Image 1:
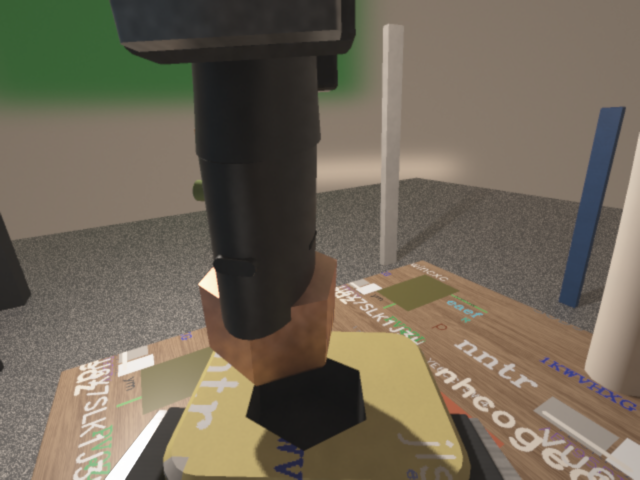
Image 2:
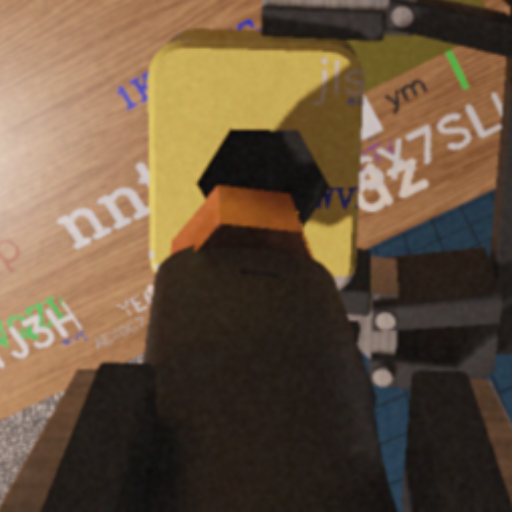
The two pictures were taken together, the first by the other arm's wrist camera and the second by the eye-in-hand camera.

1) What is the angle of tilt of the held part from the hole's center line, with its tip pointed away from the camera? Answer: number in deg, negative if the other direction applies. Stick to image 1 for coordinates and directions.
8
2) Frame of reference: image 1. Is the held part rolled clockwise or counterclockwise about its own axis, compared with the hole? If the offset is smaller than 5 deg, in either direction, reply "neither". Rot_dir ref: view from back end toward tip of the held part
clockwise
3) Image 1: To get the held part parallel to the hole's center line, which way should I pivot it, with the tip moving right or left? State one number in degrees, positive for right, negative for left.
-1
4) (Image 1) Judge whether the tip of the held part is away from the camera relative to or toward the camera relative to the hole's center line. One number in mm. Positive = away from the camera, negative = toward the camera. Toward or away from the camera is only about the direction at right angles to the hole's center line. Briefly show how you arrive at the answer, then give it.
Image 1: tip at [276, 336], hole at [307, 391]
Image 2: tip at [243, 244], hole at [263, 185]
Let g be the gap along the axis, d the offset away from image 1's camera, and s the offset to the right in image 1
s ≈ -7.3 mm
In image 1 it looks 12.0 mm out along the axis: 0.72 g + 0.69 d + 0.04 s = 12.0
In image 2 it looks -2.6 mm across the axis (right is positive): -0.98 d - 0.19 s = -2.6
Solving: g = 13.2 mm, d = 4.1 mm
Answer: 4.1
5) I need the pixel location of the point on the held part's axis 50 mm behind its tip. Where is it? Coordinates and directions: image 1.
[263, 110]
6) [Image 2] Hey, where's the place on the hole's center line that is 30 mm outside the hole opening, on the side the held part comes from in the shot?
[255, 251]
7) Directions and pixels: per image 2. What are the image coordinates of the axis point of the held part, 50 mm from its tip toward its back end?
[263, 423]
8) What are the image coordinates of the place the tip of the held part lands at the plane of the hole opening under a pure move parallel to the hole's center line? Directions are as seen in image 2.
[247, 216]
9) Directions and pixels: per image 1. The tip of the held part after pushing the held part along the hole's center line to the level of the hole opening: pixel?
[277, 380]
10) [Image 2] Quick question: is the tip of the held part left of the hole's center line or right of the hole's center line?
left
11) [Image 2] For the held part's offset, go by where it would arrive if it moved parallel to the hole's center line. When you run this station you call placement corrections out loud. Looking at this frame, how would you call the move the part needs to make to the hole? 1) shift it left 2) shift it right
2
